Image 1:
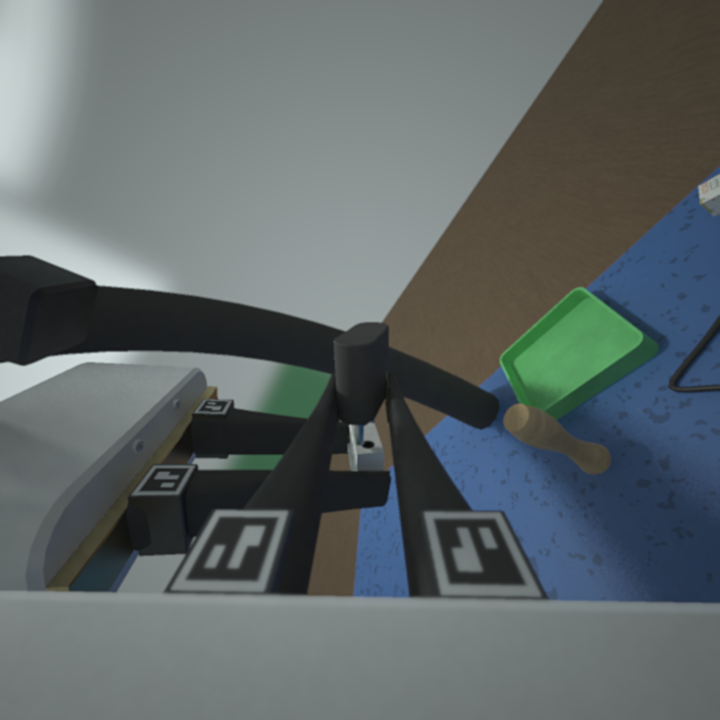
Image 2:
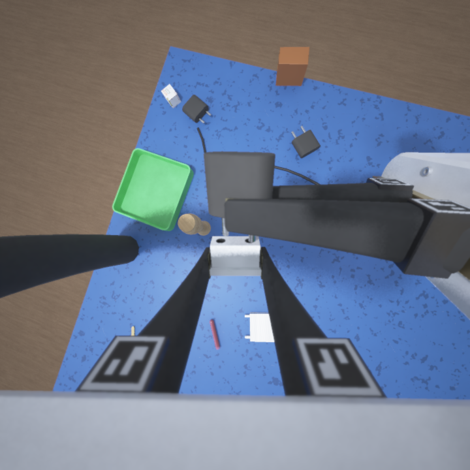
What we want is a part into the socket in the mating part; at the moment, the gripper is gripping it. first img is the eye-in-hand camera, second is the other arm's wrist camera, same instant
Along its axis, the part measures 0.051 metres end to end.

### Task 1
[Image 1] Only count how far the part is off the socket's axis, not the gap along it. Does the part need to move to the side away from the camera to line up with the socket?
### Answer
Yes

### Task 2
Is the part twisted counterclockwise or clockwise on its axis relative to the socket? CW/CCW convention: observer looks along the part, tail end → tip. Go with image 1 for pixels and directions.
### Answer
clockwise

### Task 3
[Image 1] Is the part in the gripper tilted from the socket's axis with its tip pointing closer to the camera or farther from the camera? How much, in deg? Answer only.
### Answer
0°

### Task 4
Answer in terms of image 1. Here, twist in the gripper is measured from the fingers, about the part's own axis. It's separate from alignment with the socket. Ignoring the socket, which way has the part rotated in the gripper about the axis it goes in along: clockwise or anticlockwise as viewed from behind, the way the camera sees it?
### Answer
clockwise

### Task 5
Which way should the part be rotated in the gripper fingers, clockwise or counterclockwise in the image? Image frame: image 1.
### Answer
Counterclockwise
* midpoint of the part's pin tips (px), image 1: [365, 432]
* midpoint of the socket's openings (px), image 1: [364, 433]
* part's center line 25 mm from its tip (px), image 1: [364, 386]
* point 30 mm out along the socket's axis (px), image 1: [363, 378]
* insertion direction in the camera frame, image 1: [0.03, 0.94, 0.35]
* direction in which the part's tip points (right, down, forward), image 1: [0.03, 0.94, 0.35]
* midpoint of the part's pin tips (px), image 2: [238, 238]
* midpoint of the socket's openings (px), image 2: [235, 240]
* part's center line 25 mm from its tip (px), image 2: [238, 200]
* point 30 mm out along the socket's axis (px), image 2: [234, 195]
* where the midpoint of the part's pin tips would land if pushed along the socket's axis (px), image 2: [238, 240]
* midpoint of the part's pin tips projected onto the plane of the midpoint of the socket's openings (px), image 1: [365, 435]

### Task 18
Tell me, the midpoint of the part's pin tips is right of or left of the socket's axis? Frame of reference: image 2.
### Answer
right

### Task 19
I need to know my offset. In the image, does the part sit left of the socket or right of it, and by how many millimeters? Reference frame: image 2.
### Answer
Right of it, 2 mm
